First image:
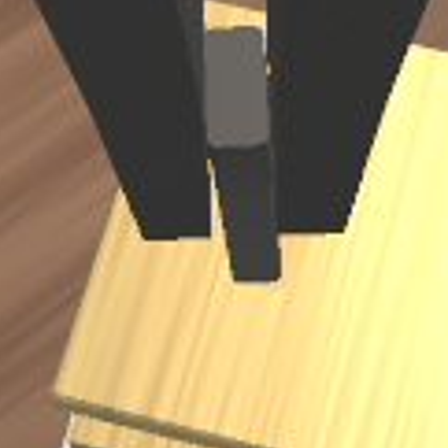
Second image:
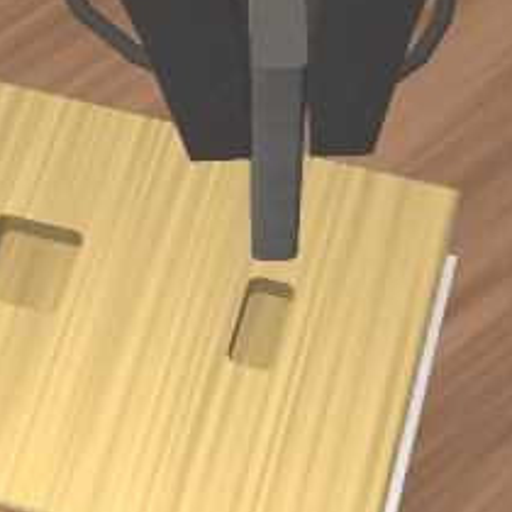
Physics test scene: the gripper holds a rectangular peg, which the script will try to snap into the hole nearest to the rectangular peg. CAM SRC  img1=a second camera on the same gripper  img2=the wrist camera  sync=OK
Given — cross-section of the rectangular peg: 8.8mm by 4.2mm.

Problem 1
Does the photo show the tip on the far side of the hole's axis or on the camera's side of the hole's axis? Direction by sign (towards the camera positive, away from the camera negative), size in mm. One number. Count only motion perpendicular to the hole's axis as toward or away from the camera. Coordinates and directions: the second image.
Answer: -4.8
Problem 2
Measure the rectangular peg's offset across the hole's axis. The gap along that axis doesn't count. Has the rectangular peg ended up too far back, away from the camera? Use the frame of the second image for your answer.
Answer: Yes
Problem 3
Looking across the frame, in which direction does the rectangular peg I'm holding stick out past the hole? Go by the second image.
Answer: To the right.
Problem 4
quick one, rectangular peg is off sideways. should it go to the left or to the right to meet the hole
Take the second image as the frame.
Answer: to the left
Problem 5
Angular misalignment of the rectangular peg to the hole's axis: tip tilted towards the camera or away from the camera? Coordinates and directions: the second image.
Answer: towards
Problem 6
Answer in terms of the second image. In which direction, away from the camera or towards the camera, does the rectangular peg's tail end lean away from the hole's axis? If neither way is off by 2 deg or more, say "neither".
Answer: away
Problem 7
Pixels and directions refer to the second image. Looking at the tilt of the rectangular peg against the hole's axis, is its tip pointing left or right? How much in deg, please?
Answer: left, 1.3 deg
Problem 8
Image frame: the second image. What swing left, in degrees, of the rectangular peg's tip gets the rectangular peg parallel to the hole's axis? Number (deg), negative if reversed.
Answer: -1.3
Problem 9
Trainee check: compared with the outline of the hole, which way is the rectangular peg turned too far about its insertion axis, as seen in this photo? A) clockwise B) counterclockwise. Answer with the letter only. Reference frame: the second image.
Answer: B
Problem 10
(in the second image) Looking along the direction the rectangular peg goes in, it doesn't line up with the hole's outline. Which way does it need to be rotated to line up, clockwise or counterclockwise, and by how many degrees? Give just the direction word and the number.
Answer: clockwise 17.1
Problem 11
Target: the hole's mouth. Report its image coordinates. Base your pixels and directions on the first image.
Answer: (271, 241)
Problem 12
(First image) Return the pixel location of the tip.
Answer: (254, 232)
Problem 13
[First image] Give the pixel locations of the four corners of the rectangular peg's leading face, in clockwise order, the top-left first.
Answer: (228, 185), (277, 182), (282, 281), (231, 284)
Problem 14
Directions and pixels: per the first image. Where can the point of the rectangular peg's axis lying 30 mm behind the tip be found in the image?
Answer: (235, 87)
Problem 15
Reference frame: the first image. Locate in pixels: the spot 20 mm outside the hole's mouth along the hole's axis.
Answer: (268, 148)
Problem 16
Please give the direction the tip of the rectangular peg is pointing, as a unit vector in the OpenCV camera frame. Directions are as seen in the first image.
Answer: [0.07, 0.34, 0.94]
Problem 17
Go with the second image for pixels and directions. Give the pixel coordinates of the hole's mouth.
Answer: (261, 322)
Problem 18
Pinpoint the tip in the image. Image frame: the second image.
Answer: (273, 217)
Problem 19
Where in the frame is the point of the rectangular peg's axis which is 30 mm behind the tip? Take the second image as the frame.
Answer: (278, 21)
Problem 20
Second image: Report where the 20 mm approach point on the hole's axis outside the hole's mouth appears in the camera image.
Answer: (257, 234)
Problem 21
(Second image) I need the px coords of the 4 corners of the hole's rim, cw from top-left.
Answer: (250, 274), (297, 285), (271, 373), (224, 360)
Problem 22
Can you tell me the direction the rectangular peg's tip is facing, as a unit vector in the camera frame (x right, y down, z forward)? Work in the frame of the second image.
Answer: [0.00, 0.53, 0.85]
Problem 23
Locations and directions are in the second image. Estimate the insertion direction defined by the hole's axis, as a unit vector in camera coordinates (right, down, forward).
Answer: [0.02, 0.48, 0.88]
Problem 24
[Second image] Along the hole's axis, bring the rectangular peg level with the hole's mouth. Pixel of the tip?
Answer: (274, 277)
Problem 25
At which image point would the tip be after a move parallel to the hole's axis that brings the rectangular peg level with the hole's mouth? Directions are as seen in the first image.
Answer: (258, 289)
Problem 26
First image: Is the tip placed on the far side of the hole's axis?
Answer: no
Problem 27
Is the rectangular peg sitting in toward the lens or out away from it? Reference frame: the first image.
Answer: in
